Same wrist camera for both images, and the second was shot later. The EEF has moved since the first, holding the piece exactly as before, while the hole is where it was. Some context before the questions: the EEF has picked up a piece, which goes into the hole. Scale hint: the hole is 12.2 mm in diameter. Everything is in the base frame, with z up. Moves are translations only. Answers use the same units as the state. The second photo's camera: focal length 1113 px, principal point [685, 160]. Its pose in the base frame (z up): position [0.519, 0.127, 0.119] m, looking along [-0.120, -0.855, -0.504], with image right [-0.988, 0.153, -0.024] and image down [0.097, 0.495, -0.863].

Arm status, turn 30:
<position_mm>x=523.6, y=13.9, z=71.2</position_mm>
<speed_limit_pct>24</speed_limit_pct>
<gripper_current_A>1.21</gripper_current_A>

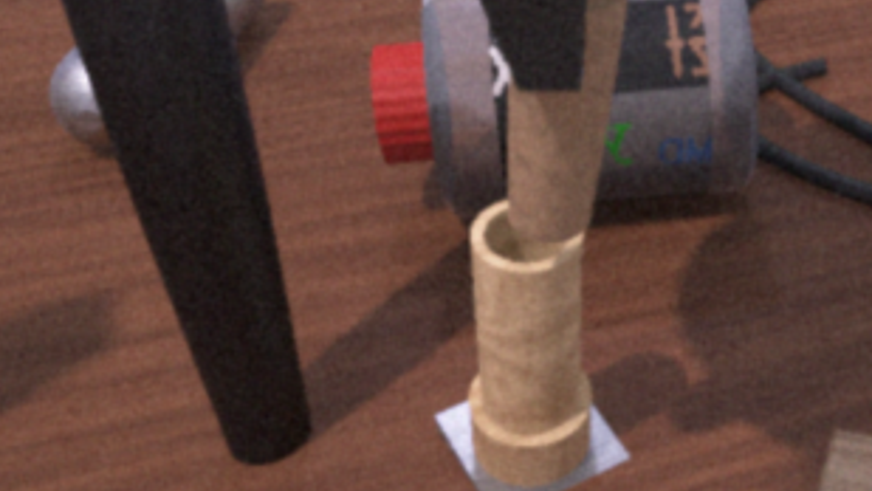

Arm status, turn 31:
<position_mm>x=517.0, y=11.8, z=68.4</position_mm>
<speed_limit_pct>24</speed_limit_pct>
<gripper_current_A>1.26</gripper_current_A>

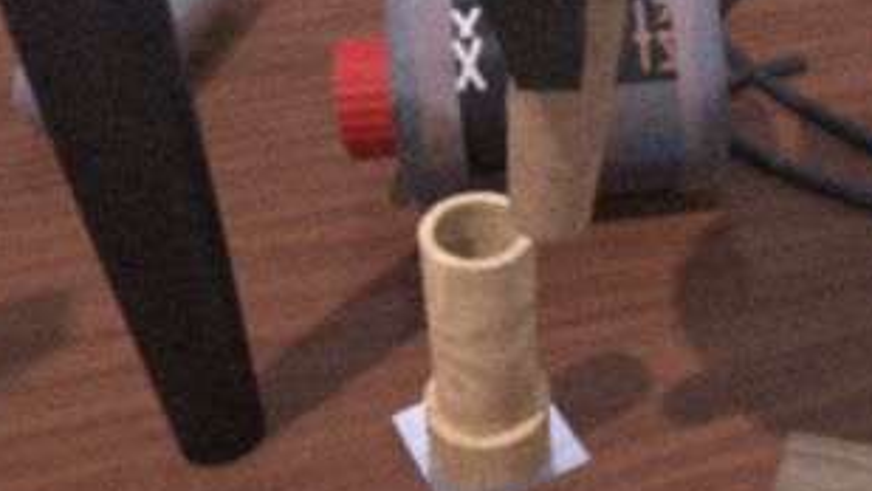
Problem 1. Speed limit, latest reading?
24%
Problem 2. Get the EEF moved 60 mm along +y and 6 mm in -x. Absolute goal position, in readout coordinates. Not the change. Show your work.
Now at x=517.0, y=11.8, z=68.4
Move by x=-6.0, y=60.0, z=0.0
x: 517.0 - 6.0 = 511.0
y: 11.8 + 60.0 = 71.8
z: 68.4 + 0.0 = 68.4
So: x=511.0, y=71.8, z=68.4
